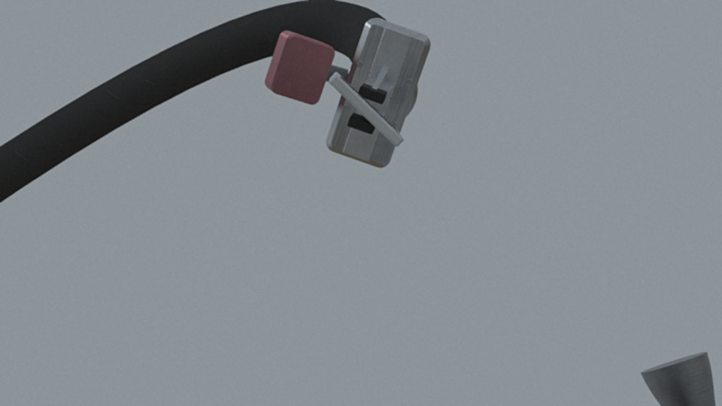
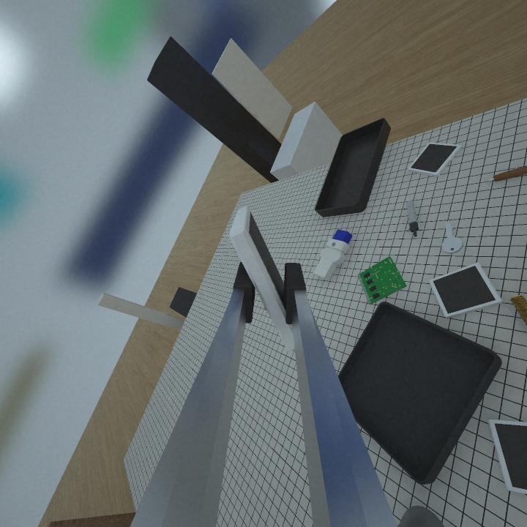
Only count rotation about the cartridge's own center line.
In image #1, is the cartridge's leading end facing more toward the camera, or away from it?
Toward

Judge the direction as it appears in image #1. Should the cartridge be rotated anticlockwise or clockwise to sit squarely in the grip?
Anticlockwise

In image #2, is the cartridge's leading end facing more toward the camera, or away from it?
Away

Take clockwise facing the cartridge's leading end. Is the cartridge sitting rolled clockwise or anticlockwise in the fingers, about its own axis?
Clockwise

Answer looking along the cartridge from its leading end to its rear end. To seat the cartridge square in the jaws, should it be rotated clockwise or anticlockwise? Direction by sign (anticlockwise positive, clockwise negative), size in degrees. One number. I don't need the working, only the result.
25

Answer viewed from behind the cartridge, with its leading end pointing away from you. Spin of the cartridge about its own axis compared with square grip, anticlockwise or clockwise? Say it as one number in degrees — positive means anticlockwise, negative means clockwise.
25
